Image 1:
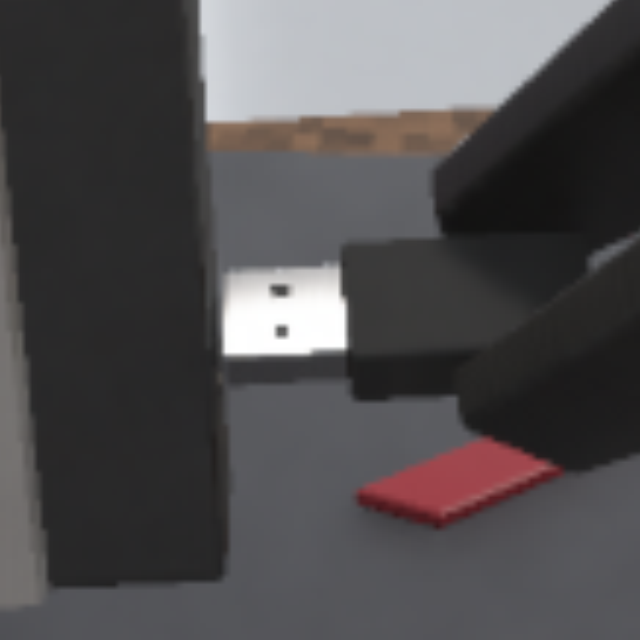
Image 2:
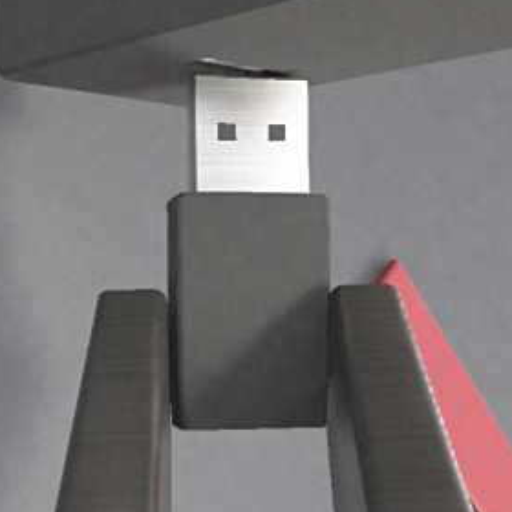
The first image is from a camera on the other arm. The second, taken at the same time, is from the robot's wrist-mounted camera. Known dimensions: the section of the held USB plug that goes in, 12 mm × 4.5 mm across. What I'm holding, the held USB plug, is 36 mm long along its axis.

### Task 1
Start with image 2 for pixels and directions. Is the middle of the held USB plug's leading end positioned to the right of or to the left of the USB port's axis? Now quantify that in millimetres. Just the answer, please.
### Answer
right, 1 mm
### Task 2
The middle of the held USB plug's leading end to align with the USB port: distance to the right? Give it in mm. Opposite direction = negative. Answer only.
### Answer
-1
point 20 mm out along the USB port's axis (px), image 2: [235, 263]
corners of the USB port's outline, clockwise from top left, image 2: [172, 65], [206, 58], [293, 74], [260, 81]
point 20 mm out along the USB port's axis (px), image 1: [418, 322]
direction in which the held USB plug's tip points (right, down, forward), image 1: [-0.99, 0.05, 0.09]
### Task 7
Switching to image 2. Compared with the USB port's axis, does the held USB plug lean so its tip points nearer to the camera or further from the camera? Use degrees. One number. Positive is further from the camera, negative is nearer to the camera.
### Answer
0
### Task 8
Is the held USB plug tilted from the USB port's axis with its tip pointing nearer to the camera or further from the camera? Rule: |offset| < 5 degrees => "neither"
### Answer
neither
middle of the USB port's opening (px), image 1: [216, 334]
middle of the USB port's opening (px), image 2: [234, 70]
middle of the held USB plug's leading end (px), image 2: [247, 80]
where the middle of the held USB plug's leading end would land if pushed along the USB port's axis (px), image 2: [246, 72]
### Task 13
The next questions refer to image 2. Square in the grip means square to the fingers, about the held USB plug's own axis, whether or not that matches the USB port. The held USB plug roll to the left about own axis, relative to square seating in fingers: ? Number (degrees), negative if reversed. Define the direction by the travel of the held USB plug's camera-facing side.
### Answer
-12
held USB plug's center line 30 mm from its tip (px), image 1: [528, 310]
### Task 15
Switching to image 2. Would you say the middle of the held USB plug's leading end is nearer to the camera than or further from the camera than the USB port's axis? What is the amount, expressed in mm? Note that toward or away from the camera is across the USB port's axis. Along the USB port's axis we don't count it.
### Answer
further, 1 mm
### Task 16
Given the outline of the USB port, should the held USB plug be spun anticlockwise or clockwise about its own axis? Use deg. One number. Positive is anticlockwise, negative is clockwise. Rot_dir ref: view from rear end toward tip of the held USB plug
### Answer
-31
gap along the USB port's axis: 1 mm
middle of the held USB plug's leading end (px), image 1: [225, 328]
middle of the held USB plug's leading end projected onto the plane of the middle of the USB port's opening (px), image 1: [216, 329]
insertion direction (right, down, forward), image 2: [0.00, -1.00, -0.02]
